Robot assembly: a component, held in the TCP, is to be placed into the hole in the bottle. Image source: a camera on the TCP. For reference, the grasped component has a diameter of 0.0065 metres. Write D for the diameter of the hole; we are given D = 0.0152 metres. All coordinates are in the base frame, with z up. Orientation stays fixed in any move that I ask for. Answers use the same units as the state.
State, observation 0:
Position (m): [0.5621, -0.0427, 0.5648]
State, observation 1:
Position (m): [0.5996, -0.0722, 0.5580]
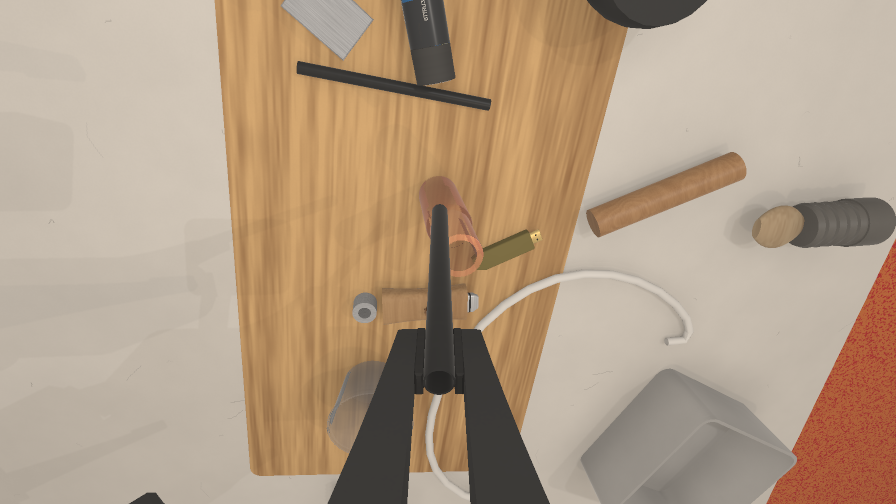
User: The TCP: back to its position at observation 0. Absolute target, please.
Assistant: [0.5621, -0.0427, 0.5648]
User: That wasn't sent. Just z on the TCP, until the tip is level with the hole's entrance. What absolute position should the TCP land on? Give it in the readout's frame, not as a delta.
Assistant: [0.5996, -0.0722, 0.5575]
